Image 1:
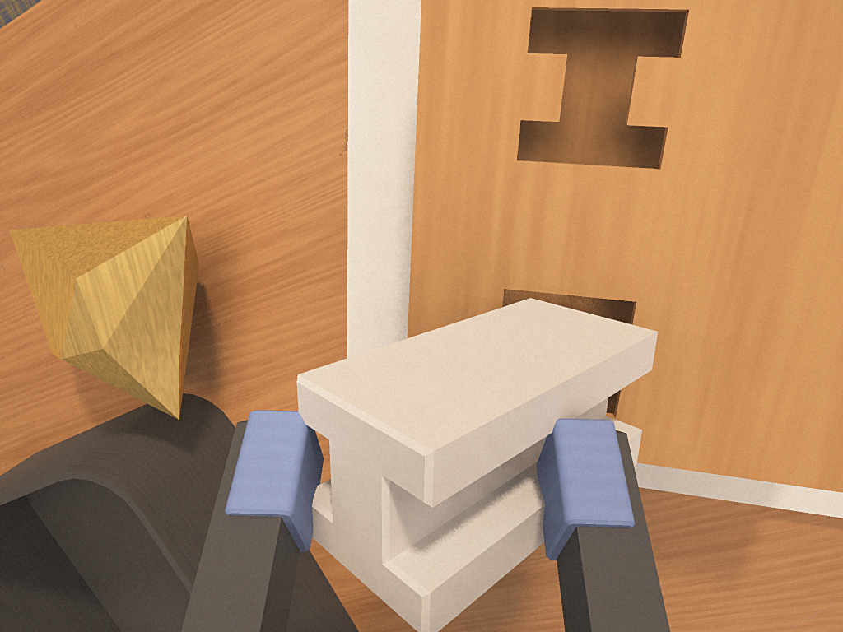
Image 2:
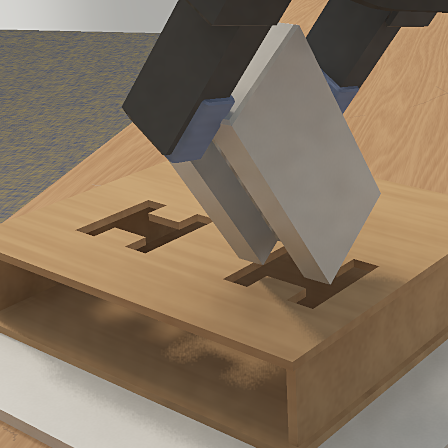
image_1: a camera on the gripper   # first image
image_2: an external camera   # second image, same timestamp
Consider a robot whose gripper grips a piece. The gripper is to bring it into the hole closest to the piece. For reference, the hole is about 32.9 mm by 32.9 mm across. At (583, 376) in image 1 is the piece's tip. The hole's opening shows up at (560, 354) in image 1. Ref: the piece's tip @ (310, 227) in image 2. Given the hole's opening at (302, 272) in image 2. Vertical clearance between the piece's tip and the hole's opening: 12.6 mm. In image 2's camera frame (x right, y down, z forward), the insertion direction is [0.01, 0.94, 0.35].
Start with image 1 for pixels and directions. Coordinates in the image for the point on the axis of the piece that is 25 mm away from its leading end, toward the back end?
(521, 410)
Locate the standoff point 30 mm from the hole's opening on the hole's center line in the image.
(565, 407)
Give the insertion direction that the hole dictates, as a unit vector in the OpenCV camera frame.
[0.20, -0.31, 0.93]
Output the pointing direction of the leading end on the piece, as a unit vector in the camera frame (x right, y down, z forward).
[0.72, -0.21, 0.67]
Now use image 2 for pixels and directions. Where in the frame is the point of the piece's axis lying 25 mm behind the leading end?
(279, 175)
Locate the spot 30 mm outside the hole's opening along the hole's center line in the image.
(299, 177)
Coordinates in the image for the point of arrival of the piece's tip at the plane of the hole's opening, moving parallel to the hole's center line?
(311, 266)
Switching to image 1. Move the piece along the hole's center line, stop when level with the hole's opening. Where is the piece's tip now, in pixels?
(579, 356)
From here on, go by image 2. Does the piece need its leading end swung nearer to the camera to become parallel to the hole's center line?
yes
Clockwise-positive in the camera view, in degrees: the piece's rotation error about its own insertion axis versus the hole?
-2°
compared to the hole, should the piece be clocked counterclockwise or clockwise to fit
clockwise
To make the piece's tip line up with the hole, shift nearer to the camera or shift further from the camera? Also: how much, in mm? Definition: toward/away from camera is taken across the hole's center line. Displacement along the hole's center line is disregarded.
3.9 mm nearer
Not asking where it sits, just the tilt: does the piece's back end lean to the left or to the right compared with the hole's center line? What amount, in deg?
19° left
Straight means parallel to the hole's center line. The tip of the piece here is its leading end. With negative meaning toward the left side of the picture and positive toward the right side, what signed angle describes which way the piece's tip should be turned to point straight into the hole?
-19°
